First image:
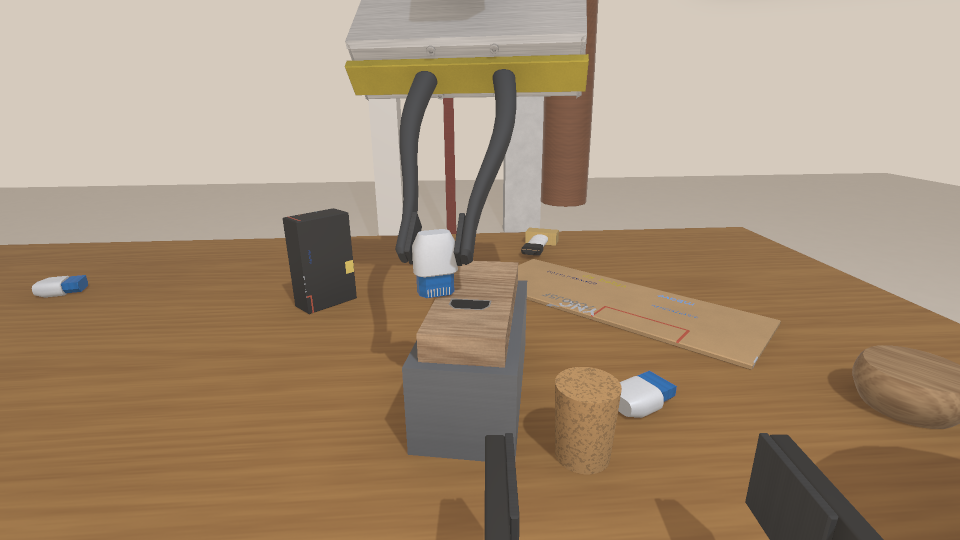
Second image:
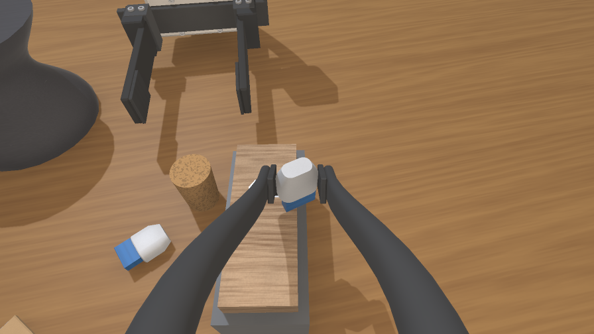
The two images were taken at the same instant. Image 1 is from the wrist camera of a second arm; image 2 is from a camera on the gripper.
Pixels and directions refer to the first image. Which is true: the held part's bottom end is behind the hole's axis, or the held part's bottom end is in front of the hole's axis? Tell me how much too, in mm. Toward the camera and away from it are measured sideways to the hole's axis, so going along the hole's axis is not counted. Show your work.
The first image: bottom at [436, 293], hole at [469, 304]
The second image: bottom at [297, 199], hole at [266, 188]
Let g be the gap along the axis, d the offset away from the first image's camera, and s the offset to the right in the first image
s ≈ -14.1 mm
In the first image it looks 5.0 mm out along the axis: 0.91 g + 0.41 d + 0.02 s = 5.0
In the second image it looks -8.0 mm out along the axis: 0.53 g - 0.85 d = -8.0
Solving: g = 1.2 mm, d = 10.2 mm
So: Behind, 10.2 mm
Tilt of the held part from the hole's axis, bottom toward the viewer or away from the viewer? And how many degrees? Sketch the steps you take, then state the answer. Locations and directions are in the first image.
Bottom at [436, 293]
20 mm back along its center line: [434, 250]
If it were straight, that would be at [435, 250]
The difference has a component of 0.2 px away from the viewer
At about 0.71 px/mm, that's 0.2 / 0.71 = 0.3 mm
Its top leans asin(0.3 / 20) = 1° that way, so its bottom points toward the viewer
So: Toward, 1°
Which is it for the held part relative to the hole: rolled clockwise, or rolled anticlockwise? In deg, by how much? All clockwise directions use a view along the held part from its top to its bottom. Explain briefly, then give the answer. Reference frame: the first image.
Across its bottom, its midline runs from [419, 295] to [453, 291]
Matched to the hole, that would run from [419, 292] to [454, 294]
So it's rolled about 26° anticlockwise
So: Anticlockwise, 26°
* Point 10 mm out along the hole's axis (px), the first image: [469, 282]
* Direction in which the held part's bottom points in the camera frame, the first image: [0.01, 0.94, 0.33]
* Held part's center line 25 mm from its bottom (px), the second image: [297, 171]
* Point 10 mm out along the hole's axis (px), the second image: [264, 177]
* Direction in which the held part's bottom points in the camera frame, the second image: [0.00, 0.57, 0.82]
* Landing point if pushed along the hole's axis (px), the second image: [297, 200]
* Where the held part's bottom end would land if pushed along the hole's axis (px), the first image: [436, 295]
